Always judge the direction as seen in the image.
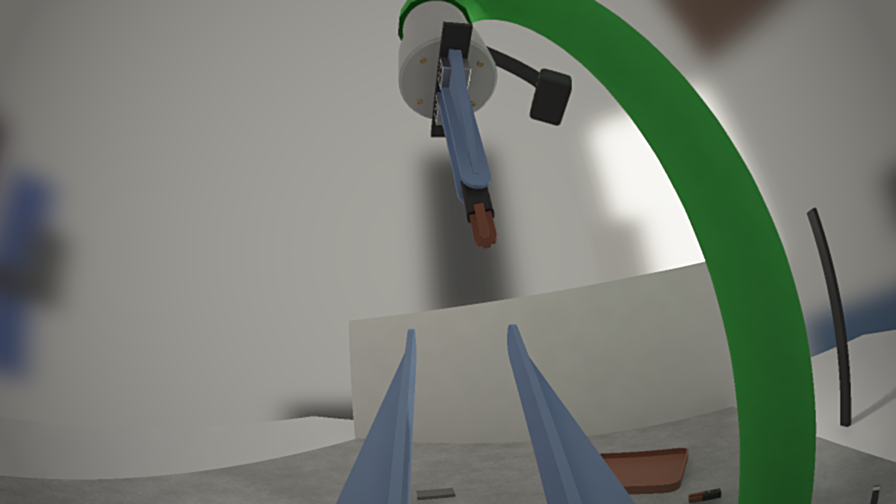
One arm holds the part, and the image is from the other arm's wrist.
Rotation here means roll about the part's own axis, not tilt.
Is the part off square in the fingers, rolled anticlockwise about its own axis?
Yes
